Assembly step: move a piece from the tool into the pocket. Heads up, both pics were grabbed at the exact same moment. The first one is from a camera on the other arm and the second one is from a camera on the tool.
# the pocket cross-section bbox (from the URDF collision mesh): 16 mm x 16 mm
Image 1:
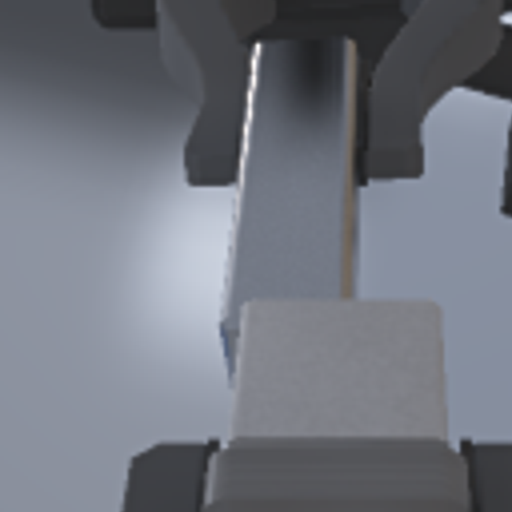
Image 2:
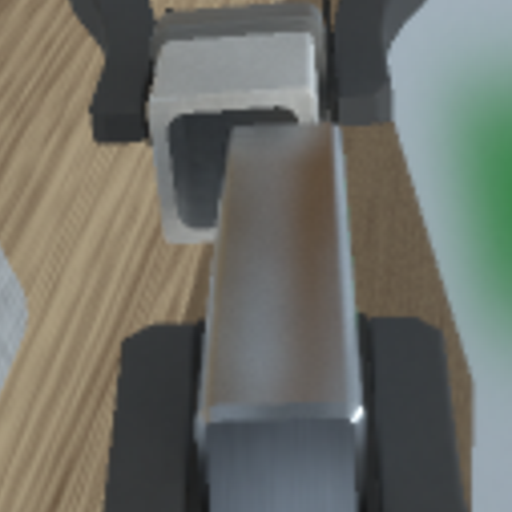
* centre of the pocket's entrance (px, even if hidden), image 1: x=342, y=359
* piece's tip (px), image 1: x=289, y=363
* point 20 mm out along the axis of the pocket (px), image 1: x=346, y=223
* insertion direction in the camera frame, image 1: [0.00, 0.60, -0.80]
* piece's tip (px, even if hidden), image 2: x=285, y=172
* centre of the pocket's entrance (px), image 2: x=237, y=169
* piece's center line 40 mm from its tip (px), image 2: x=282, y=402
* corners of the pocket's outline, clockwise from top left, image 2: x=165, y=114, x=297, y=104, x=307, y=221, x=179, y=230
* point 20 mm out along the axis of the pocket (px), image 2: x=229, y=266
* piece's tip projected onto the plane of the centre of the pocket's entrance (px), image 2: x=285, y=171
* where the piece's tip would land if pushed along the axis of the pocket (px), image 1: x=289, y=364
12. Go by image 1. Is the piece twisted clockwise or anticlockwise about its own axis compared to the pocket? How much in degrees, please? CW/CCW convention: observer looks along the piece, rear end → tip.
clockwise, 3°
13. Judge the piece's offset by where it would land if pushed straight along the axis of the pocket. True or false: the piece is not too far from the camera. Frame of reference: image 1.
False
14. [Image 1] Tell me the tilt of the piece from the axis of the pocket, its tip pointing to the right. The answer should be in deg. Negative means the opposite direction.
0
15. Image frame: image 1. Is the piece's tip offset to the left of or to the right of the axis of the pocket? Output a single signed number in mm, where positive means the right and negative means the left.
-5.7
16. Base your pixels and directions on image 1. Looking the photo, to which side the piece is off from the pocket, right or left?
Left
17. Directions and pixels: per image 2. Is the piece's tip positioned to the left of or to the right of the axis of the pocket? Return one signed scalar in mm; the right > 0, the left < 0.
5.8
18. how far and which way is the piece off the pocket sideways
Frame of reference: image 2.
5.8 mm right
